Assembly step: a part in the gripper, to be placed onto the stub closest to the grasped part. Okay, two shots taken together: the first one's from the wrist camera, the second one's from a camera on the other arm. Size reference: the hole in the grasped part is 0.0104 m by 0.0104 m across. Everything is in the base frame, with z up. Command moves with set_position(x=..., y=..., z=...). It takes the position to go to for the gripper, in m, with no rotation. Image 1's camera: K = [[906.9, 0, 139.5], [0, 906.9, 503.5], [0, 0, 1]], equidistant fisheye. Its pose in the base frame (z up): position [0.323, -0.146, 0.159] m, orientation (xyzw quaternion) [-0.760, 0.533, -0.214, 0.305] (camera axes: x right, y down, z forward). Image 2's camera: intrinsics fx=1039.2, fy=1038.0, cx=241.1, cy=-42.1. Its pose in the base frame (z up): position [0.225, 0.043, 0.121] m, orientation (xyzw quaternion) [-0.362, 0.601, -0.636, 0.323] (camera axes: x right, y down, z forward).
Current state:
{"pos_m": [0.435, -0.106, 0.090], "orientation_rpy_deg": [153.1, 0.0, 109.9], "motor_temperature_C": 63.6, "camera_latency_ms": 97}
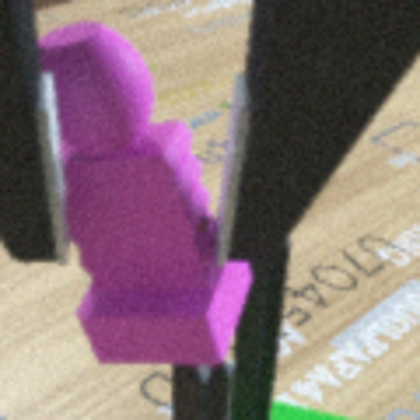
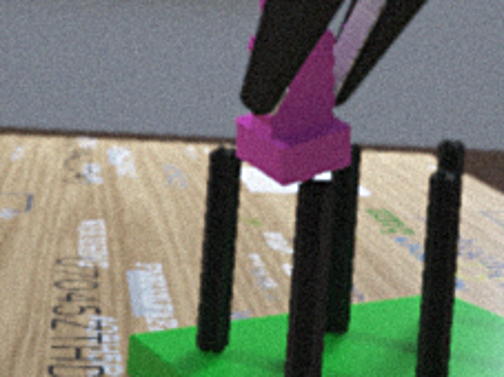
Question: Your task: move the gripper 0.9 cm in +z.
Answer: set_position(x=0.435, y=-0.106, z=0.099)

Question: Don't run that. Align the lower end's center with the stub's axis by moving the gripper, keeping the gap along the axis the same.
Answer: set_position(x=0.432, y=-0.112, z=0.090)
